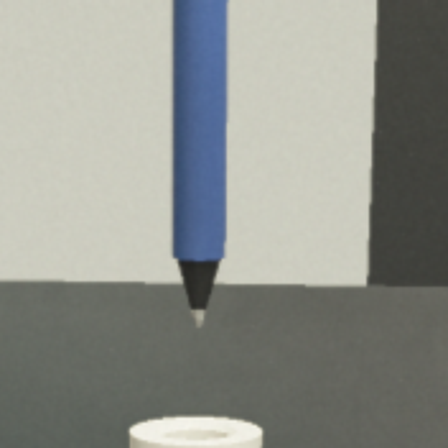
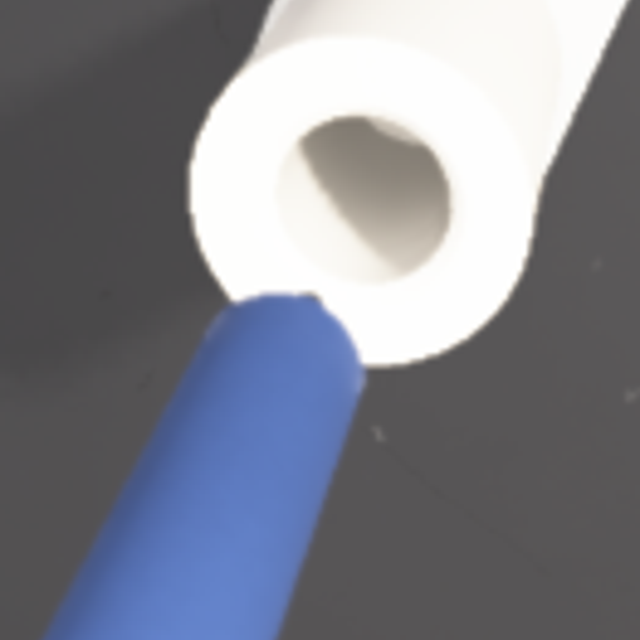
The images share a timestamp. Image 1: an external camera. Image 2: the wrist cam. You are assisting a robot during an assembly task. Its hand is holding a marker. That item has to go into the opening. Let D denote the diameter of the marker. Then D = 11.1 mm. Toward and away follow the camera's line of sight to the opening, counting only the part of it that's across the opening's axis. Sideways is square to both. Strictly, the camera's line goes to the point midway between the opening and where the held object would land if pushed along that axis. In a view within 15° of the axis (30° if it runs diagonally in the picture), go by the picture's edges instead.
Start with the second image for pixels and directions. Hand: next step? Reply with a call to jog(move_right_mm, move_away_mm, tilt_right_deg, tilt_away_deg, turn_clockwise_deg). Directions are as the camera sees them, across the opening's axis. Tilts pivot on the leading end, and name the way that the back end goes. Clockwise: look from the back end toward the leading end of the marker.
jog(0.7, 0.0, 0, 0, 0)
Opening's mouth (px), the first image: (195, 431)
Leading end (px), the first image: (198, 325)
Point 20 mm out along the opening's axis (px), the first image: (196, 335)
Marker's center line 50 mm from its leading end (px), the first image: (199, 70)
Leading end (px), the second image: (313, 295)
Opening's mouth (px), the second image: (361, 206)
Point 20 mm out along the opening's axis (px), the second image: (325, 290)
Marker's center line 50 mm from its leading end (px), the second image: (172, 619)
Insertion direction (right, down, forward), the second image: [0.01, -0.49, 0.87]
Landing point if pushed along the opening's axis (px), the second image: (354, 202)
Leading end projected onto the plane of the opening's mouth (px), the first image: (197, 430)
